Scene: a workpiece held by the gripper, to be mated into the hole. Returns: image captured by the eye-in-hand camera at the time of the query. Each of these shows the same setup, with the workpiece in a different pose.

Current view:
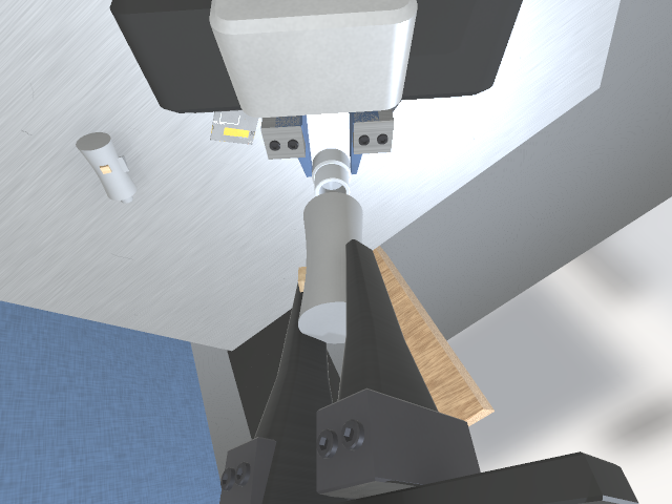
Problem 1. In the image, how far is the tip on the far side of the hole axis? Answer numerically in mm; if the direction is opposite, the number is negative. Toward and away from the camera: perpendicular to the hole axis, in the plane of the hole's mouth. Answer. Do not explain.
0.0

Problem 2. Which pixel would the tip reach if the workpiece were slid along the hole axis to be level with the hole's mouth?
(332, 193)

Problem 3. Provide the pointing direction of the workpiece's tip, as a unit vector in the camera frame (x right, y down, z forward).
[-0.03, -0.73, 0.68]

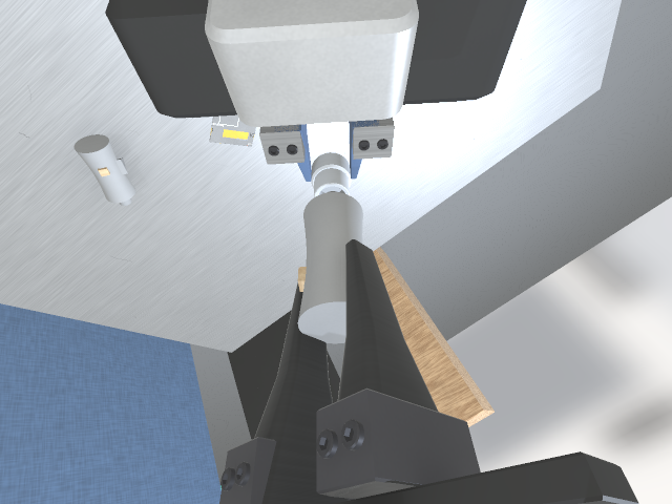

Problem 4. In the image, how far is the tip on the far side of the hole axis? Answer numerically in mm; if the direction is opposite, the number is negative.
-0.4

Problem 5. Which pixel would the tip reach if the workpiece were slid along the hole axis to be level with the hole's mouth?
(332, 197)

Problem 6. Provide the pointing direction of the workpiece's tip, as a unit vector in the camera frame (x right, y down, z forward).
[-0.03, -0.73, 0.68]

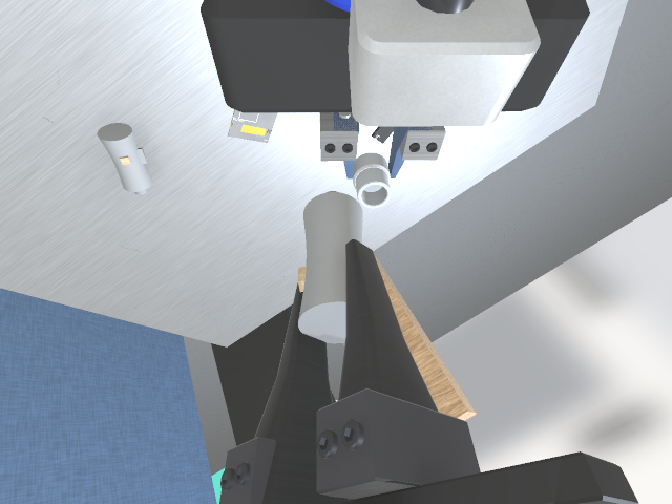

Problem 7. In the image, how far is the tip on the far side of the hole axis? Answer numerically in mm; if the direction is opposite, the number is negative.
-8.8

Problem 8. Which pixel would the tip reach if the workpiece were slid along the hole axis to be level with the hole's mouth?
(332, 187)

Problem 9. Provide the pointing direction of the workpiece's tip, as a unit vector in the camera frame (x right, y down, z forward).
[-0.03, -0.73, 0.68]
